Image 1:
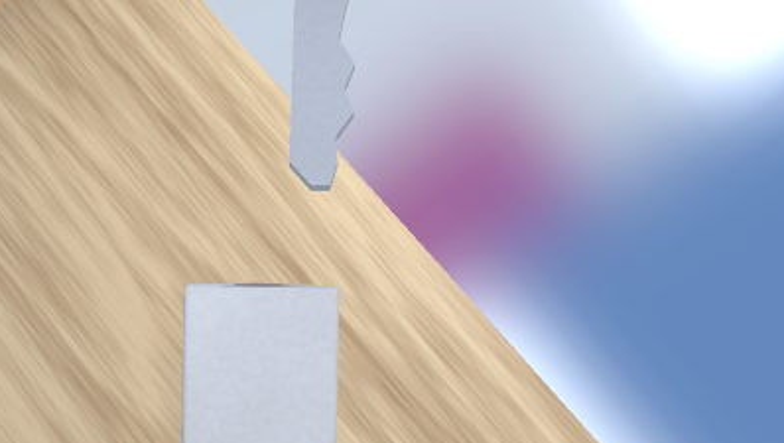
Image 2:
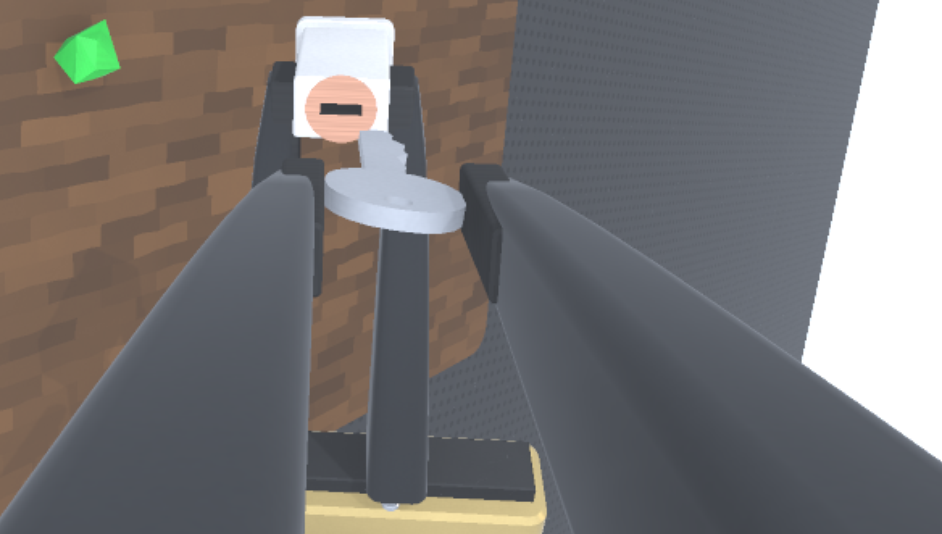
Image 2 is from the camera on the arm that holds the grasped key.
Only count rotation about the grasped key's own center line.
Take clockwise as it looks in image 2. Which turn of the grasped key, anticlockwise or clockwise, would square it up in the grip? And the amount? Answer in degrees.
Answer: 7° anticlockwise
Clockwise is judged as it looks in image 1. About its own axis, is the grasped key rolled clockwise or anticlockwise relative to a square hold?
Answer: Anticlockwise
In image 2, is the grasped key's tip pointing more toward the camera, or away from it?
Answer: Away
